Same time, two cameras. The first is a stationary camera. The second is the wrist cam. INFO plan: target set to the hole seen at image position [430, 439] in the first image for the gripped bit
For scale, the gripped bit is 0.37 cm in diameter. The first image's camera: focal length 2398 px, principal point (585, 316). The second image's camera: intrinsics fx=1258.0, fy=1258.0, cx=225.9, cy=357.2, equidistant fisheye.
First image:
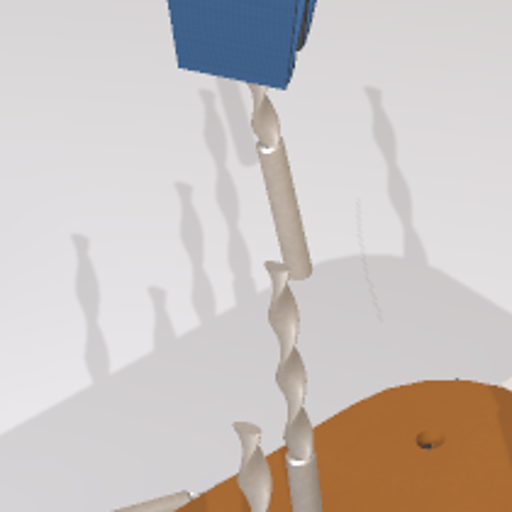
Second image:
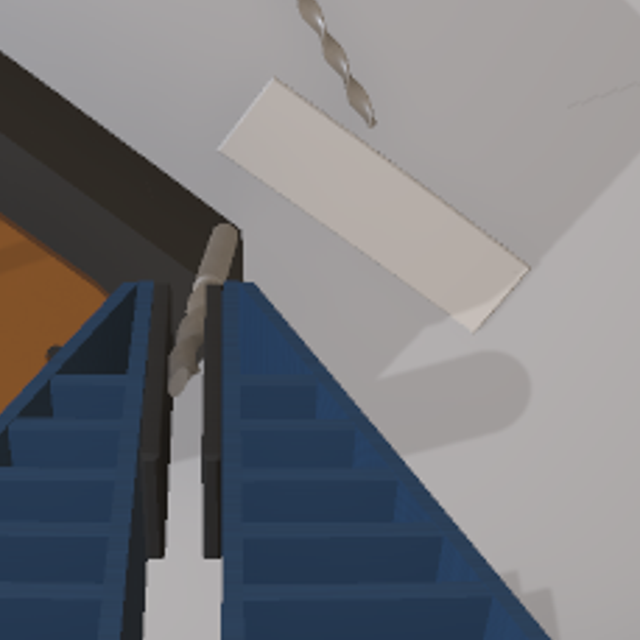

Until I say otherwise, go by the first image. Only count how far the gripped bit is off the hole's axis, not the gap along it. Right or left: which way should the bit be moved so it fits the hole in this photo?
right
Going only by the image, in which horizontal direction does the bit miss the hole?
Leftward
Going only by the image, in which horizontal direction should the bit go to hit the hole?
Rightward
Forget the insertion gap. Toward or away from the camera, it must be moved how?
Toward the camera
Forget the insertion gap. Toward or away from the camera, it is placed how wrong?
Too far away from the camera
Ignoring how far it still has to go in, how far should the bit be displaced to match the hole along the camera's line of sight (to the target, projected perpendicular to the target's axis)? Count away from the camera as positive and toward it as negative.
-30 mm
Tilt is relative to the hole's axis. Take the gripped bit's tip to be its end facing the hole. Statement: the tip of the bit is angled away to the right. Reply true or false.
true
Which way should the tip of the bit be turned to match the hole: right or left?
Left
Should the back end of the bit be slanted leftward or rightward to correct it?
It should be slanted rightward.
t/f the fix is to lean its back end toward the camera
false
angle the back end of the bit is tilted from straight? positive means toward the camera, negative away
+4.2°
